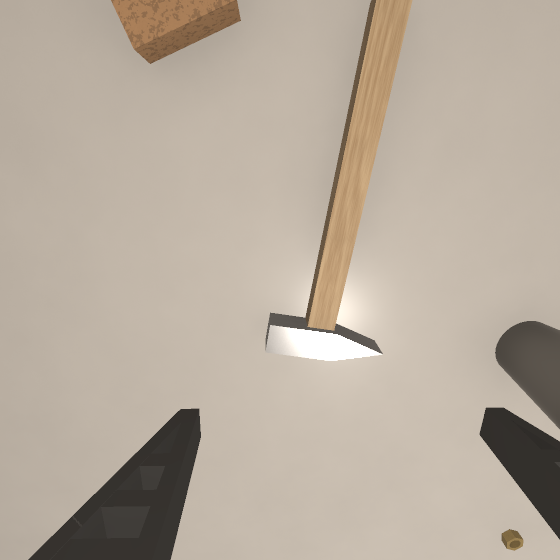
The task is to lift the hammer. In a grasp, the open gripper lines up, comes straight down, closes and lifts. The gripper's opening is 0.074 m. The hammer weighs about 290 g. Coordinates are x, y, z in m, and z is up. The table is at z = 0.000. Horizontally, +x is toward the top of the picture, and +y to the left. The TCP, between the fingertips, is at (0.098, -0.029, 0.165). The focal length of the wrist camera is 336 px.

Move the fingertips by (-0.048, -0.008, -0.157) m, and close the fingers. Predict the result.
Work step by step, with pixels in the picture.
Open fingertips: (257, 326) and (355, 326)
Their height above the table: 0.008 m
Way in: clear.
The fingers overlap it by 0.014 m from their tips.
Width at the pads: 0.054 m
Once gripped, the pads press on it about 15° from head-on.
Weight: about 290 g
Center of mass: (317, 318), 0.009 m horizontally from the middle of where it's gripped
The pads can hold that.
Answer: It's held firmly, and lifts cleanly.

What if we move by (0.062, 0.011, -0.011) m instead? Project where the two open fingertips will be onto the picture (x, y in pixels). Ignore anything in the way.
(143, 166) and (458, 173)

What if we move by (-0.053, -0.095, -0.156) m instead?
(372, 331) and (468, 331)
